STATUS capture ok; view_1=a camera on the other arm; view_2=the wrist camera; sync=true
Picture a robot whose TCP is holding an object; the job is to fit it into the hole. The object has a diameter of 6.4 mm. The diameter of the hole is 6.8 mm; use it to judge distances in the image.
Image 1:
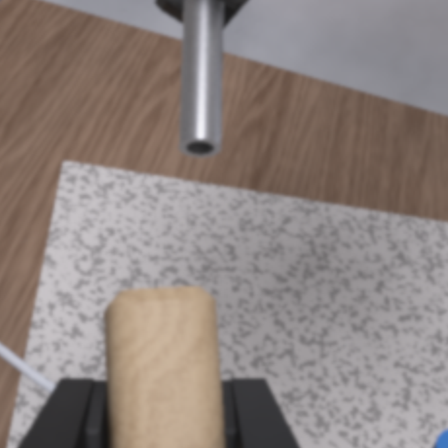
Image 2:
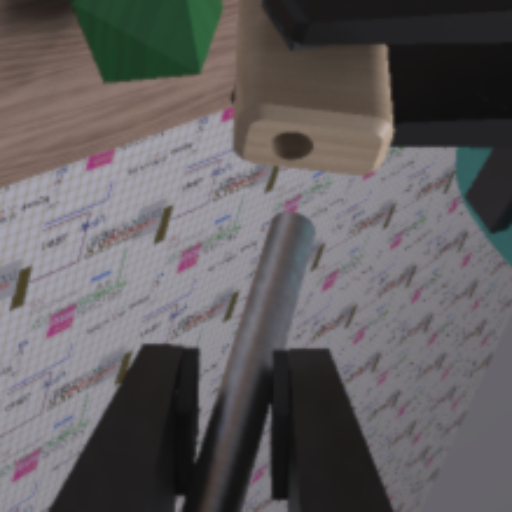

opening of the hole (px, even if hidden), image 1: (154, 296)
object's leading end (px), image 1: (199, 147)
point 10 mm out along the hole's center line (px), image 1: (150, 226)
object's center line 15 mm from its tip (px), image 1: (202, 62)
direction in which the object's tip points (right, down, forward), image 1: [-0.03, 0.90, -0.43]
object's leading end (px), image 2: (292, 228)
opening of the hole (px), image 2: (291, 146)
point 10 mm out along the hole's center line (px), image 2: (291, 197)
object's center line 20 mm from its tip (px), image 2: (260, 341)
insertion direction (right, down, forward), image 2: [0.04, -0.73, 0.68]
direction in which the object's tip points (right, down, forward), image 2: [0.25, -0.60, 0.76]
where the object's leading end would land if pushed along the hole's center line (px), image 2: (292, 111)
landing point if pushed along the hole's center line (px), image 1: (209, 294)
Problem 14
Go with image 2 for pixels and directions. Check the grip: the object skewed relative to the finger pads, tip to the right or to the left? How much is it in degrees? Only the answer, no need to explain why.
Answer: 12° right
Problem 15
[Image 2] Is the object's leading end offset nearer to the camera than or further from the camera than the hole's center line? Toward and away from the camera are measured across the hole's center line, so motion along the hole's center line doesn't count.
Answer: nearer
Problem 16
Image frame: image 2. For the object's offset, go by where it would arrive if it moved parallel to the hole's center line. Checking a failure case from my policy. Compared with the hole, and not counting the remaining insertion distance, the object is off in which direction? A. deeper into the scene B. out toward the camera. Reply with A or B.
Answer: B
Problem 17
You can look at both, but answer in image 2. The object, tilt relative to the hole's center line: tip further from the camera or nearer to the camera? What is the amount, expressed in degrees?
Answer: 9° further
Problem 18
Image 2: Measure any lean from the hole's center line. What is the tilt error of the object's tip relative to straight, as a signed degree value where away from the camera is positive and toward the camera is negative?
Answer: +9°
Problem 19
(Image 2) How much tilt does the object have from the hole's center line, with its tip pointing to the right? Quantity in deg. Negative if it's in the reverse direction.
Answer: 12
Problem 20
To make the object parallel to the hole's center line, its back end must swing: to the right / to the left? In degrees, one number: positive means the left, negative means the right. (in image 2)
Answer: -12
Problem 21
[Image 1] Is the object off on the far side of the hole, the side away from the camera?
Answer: Yes
